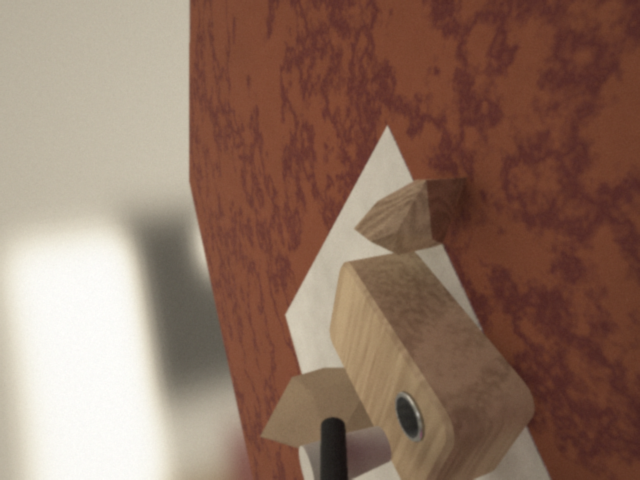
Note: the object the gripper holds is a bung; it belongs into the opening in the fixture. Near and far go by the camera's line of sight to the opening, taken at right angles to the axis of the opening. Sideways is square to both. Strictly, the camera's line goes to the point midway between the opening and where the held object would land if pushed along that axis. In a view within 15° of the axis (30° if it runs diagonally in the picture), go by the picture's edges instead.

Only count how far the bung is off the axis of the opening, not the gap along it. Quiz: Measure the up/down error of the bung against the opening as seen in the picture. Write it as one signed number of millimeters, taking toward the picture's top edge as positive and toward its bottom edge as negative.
-4.8 mm

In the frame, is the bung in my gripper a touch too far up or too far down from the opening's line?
down
